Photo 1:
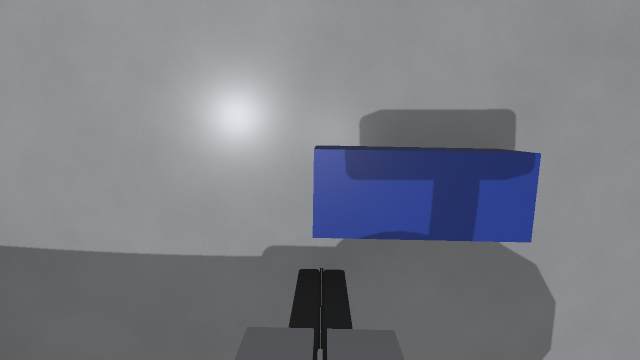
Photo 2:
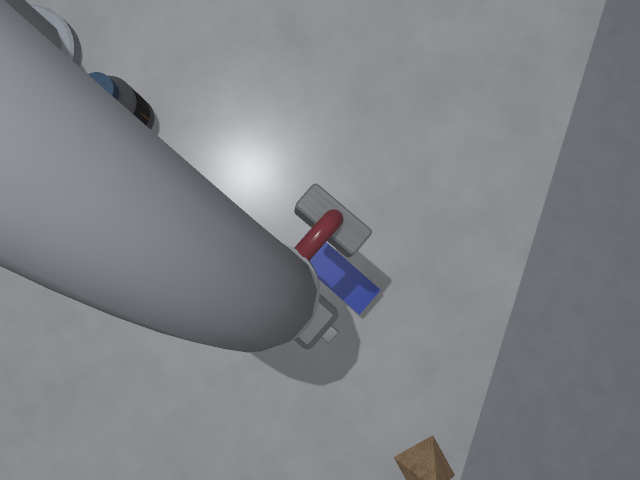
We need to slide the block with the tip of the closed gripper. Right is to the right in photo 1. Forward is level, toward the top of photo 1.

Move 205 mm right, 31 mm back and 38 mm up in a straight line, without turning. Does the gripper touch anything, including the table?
No
